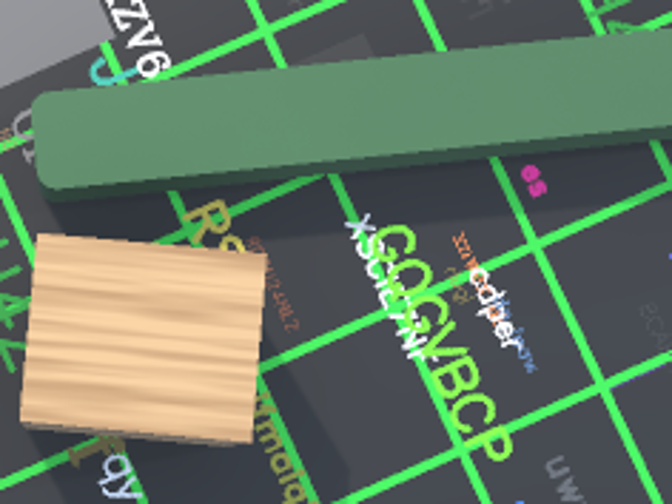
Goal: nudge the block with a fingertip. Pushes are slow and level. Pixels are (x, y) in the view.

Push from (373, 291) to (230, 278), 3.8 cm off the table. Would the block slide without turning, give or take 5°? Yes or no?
No
